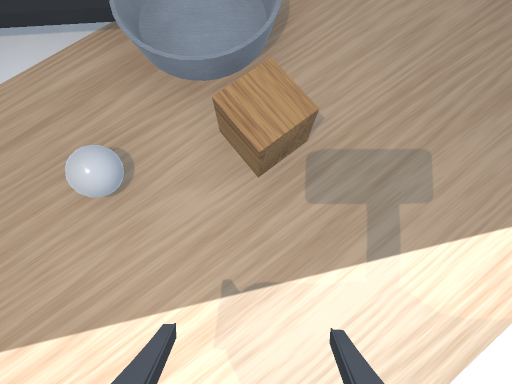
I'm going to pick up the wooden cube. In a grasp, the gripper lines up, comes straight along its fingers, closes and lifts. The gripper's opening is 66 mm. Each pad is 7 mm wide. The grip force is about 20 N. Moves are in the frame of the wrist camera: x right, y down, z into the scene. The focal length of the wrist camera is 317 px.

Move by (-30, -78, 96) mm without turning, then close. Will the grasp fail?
Yes

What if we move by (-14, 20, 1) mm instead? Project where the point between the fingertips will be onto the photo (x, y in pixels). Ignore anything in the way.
(219, 377)

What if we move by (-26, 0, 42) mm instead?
(208, 299)

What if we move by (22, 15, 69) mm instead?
(287, 308)
